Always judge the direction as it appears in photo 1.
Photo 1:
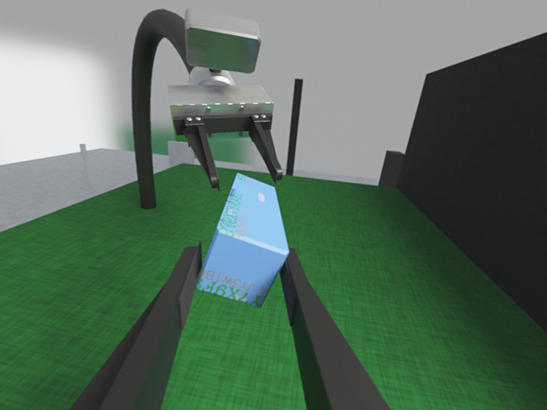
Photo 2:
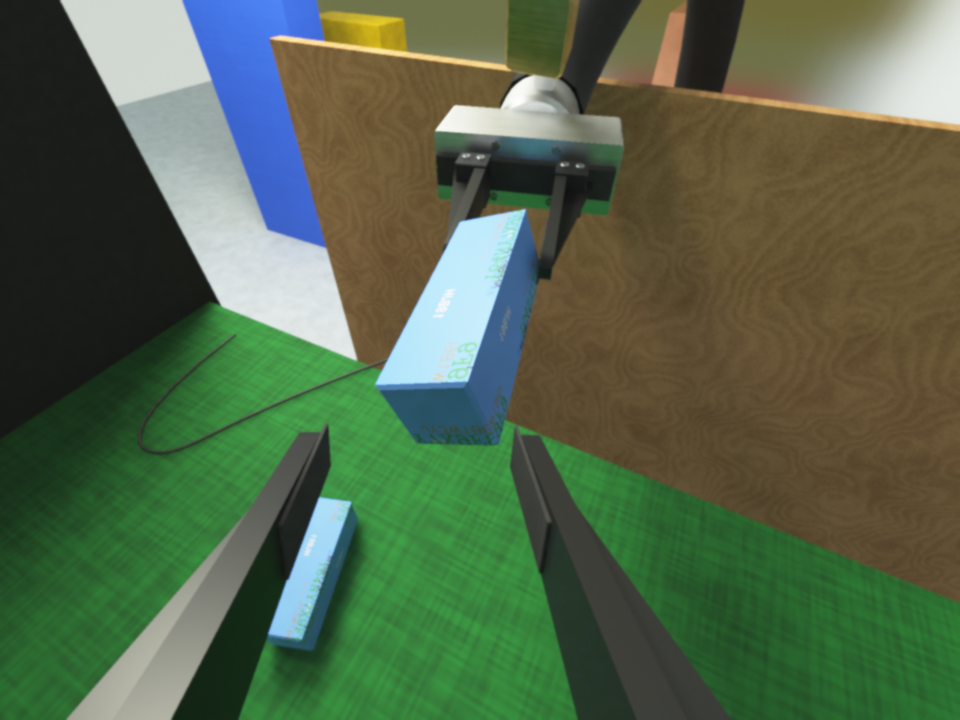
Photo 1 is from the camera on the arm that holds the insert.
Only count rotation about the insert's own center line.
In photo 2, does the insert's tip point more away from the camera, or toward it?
Toward
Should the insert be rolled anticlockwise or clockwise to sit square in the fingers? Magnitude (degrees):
Anticlockwise, 19.0°
